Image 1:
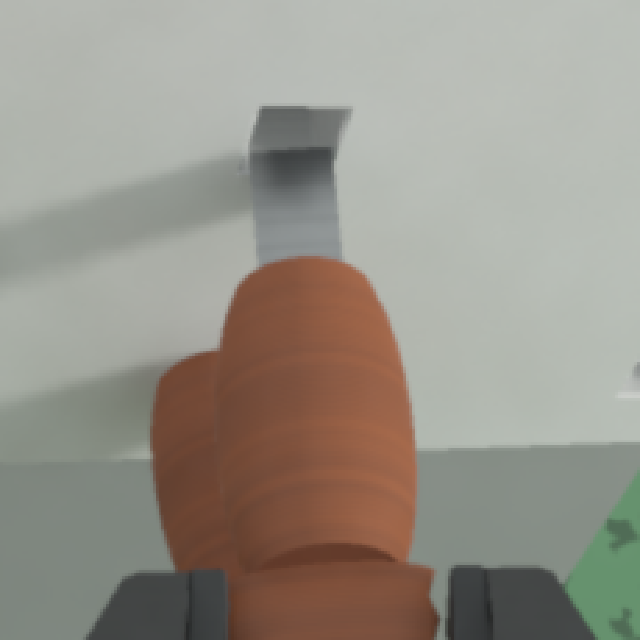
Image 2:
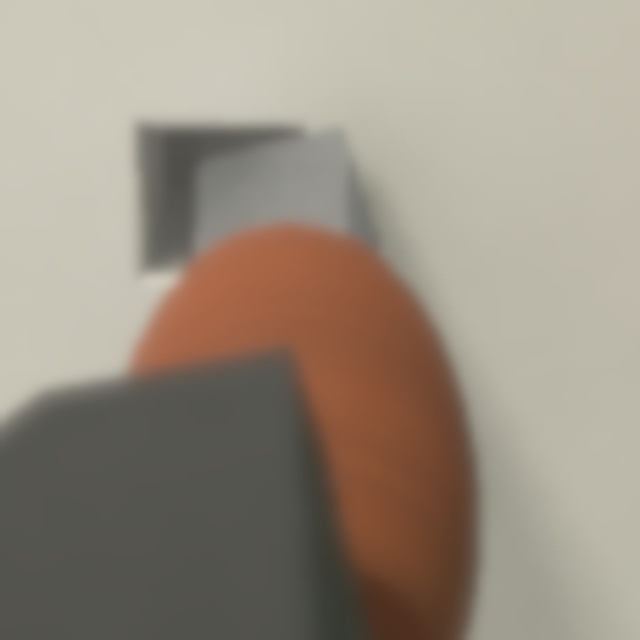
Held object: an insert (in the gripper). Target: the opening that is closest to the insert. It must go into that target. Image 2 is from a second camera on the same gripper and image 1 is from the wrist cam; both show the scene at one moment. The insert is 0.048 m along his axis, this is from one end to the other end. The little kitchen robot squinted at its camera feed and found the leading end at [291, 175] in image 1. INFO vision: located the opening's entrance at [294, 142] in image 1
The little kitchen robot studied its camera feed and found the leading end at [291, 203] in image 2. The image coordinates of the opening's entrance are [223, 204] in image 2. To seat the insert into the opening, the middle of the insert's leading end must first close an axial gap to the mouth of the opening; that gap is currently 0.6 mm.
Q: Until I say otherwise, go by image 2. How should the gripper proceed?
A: Tilt the insert's rear end 4 deg left and 7 deg toward the camera, pivoting on its leading end. Roll it 16 deg clockwise, as seen from its rear end. Move the insert 2.7 mm left and 0.7 mm away from the camera. Then slide it straight in.

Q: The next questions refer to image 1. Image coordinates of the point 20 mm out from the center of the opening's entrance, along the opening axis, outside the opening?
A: [356, 368]

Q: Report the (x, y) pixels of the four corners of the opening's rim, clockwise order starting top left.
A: [260, 108], [349, 110], [326, 174], [240, 173]

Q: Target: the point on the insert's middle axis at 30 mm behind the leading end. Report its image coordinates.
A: [323, 536]

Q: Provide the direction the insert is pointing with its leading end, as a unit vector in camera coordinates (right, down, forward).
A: [-0.08, -0.87, 0.48]

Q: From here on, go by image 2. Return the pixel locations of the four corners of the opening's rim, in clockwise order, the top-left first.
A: [140, 125], [304, 129], [305, 281], [144, 278]

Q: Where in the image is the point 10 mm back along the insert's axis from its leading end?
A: [292, 326]

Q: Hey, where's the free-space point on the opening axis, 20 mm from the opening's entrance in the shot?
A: [188, 400]

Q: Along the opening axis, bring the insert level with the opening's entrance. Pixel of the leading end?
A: [292, 198]

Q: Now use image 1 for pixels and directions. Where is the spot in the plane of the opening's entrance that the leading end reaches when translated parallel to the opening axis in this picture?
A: [289, 168]

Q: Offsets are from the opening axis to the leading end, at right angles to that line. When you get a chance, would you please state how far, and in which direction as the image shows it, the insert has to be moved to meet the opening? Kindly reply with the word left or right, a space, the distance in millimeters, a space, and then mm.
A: right 0.8 mm
